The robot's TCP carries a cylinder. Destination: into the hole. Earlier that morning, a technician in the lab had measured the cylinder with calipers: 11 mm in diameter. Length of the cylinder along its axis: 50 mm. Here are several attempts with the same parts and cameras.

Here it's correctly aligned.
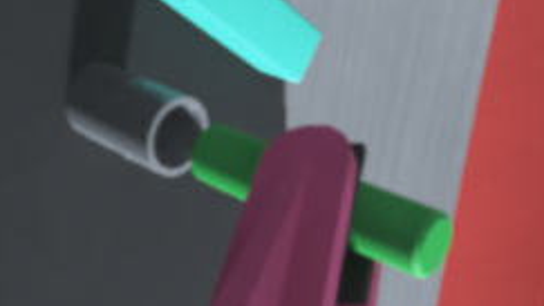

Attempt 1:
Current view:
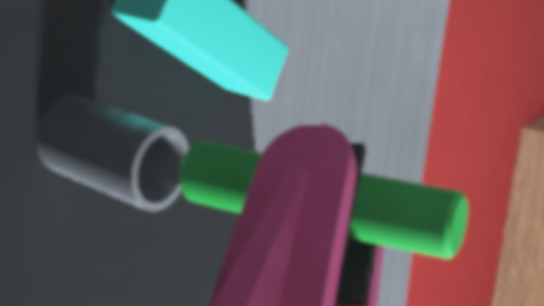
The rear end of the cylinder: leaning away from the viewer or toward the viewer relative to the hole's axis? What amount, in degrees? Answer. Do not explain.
5 degrees away
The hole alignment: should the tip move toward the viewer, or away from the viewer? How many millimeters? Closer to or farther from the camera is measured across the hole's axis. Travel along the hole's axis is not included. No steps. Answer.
1 mm toward

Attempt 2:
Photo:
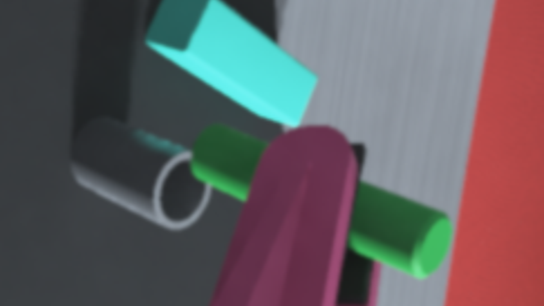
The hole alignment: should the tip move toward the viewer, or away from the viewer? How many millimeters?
6 mm away
